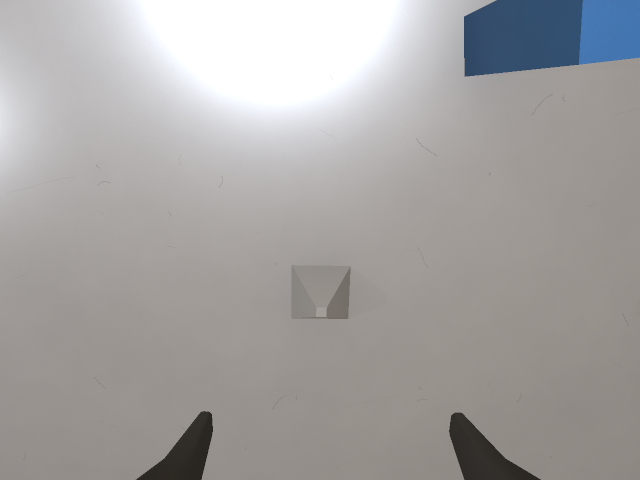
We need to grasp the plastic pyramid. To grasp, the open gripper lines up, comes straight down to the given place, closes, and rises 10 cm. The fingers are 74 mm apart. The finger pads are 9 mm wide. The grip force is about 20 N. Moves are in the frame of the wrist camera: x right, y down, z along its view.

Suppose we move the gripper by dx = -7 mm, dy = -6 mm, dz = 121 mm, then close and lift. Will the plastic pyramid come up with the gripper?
No
